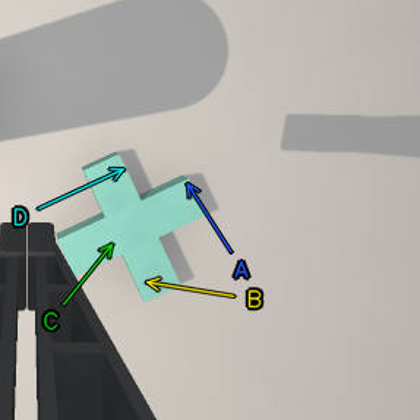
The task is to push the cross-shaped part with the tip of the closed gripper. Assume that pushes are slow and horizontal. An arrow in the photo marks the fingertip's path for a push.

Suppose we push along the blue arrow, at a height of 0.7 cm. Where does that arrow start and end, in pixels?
From [231, 252] to [187, 184]

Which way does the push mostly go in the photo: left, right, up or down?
up

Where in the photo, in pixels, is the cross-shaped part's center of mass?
[129, 224]

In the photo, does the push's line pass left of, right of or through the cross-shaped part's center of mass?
Right of it

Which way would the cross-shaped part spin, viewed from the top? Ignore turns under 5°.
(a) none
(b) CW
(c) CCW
c
